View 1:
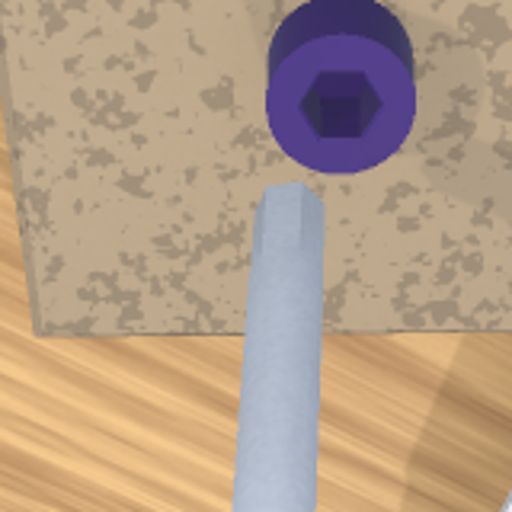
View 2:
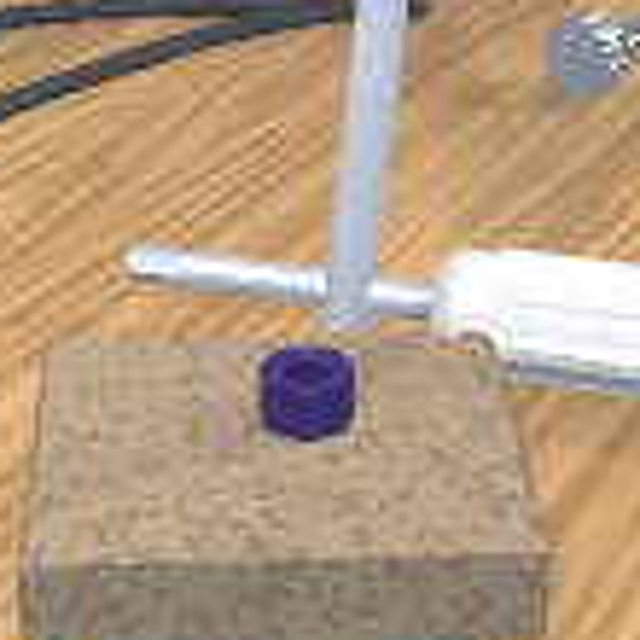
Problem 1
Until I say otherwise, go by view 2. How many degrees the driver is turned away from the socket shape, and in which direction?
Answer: 9° counterclockwise
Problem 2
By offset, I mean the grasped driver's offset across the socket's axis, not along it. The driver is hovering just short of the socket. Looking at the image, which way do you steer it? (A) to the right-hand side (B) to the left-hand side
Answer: B
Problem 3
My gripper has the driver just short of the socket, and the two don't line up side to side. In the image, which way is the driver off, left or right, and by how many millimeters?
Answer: Right, 4.8 mm
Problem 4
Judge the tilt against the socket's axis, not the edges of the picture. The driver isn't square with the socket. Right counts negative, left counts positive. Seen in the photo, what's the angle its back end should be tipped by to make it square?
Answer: 4°
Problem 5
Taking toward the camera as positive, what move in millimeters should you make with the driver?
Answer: -4.2 mm
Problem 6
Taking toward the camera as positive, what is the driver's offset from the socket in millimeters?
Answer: 4.2 mm
